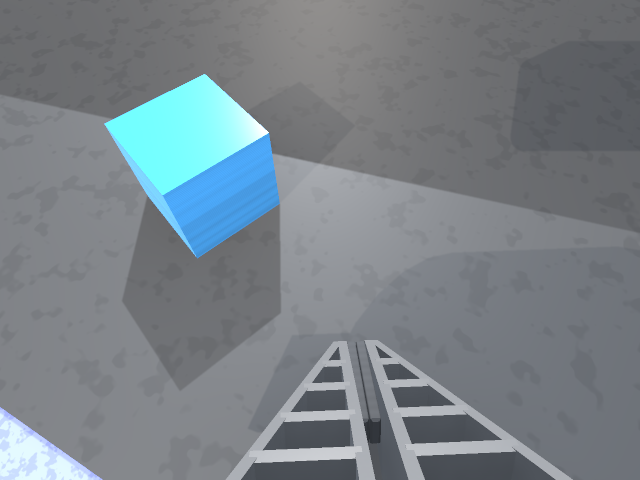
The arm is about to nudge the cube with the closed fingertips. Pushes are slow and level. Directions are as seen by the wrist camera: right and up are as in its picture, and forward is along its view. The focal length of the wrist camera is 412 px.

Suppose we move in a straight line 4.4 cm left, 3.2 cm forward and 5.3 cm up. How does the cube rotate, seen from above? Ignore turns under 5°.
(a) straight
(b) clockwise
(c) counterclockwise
c

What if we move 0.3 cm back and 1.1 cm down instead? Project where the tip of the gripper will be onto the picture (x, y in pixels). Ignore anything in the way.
(356, 395)
